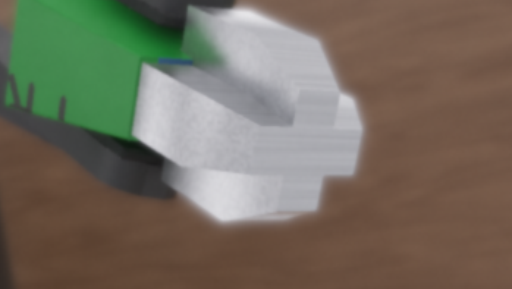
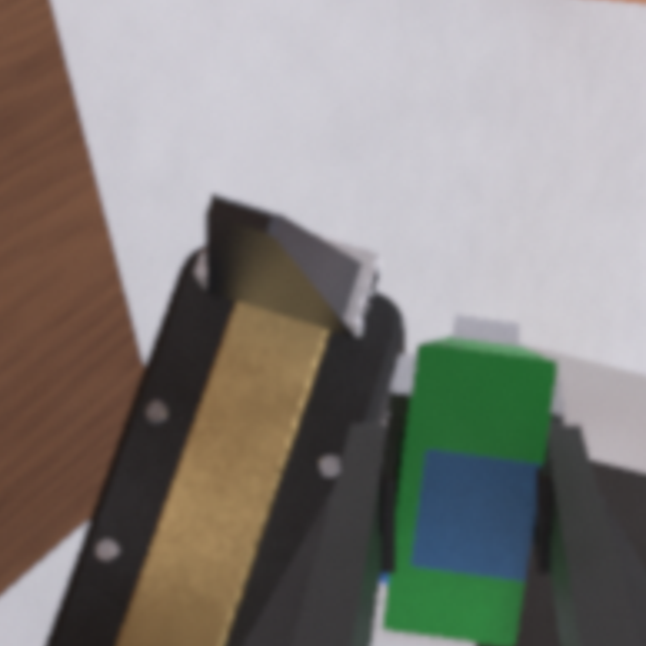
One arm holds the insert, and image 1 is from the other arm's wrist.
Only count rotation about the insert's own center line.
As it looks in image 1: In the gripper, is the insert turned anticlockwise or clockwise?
anticlockwise
